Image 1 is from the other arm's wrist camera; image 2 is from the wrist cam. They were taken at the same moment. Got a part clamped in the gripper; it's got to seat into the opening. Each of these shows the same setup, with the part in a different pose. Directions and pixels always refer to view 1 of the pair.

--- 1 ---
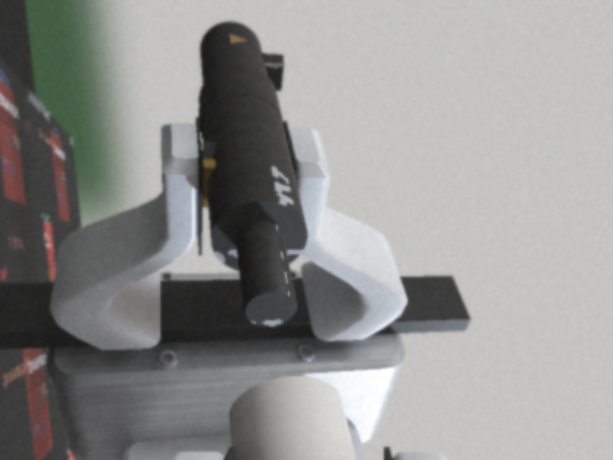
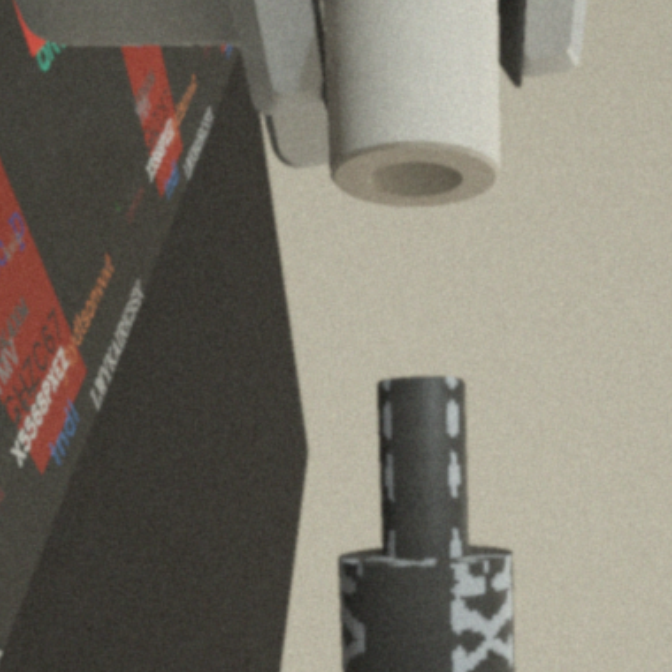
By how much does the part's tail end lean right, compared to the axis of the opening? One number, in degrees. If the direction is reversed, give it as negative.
0

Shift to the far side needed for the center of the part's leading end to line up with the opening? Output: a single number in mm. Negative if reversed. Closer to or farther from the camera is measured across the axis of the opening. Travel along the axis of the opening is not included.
0

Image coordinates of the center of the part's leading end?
[270, 309]

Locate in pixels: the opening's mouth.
[286, 407]

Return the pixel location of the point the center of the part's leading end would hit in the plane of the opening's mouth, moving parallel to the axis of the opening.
[286, 407]

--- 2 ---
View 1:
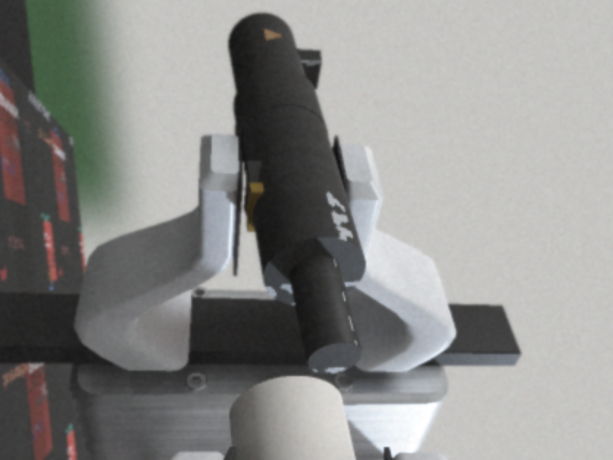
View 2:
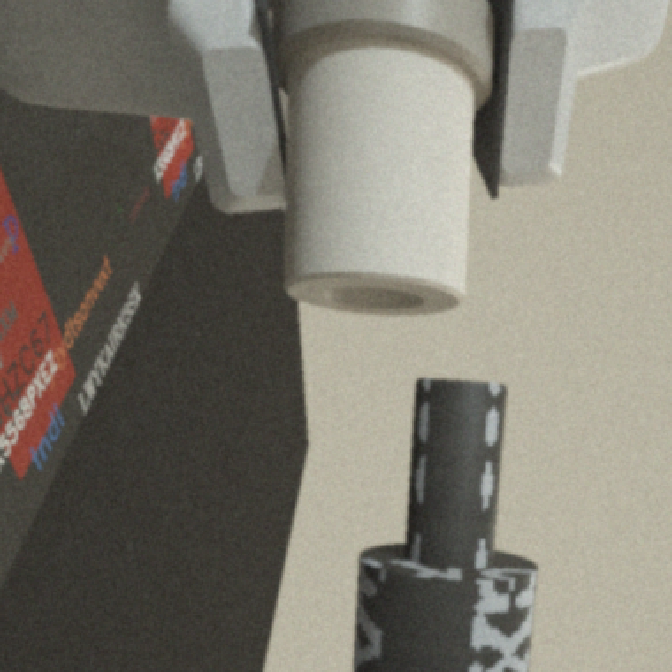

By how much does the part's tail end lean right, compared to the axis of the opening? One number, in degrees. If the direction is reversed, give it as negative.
-1

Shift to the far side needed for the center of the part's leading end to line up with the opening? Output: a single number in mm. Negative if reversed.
0

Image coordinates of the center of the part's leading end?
[335, 358]

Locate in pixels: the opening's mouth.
[286, 407]

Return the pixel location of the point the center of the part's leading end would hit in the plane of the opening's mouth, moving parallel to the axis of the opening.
[343, 396]
